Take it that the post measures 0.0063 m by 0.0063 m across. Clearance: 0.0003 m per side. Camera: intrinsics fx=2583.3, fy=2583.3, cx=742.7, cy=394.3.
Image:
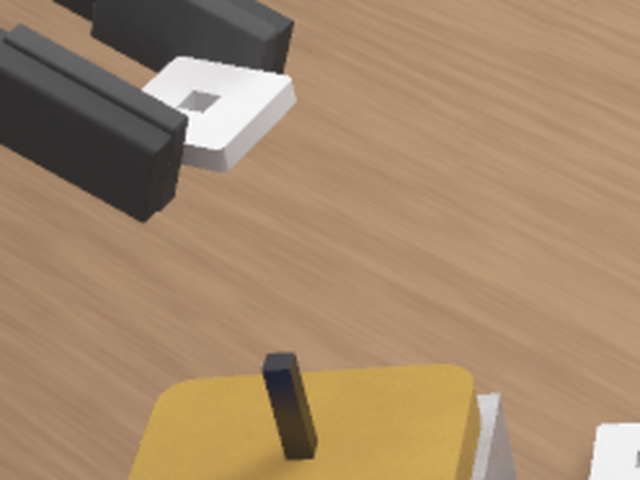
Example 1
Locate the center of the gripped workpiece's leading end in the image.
(204, 125)

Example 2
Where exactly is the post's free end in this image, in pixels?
(278, 361)

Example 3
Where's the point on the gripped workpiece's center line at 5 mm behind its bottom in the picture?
(199, 105)

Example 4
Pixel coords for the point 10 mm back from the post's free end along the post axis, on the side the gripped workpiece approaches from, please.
(268, 324)

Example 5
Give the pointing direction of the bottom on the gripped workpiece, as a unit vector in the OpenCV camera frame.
[0.06, 0.78, 0.63]

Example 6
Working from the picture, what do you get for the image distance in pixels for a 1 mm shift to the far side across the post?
2.6

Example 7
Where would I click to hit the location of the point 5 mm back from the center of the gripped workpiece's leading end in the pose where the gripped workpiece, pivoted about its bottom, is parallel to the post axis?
(198, 104)

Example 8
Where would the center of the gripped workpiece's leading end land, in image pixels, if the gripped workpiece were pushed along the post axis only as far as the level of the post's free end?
(270, 370)

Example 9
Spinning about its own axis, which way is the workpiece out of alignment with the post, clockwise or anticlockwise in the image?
It's out clockwise.

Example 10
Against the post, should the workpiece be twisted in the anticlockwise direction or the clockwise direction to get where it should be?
anticlockwise

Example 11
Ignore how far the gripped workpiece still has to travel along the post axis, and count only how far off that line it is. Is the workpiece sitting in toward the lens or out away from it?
in

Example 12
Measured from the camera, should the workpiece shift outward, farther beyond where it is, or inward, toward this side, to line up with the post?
Outward

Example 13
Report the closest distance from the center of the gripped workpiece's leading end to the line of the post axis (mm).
3.5 mm
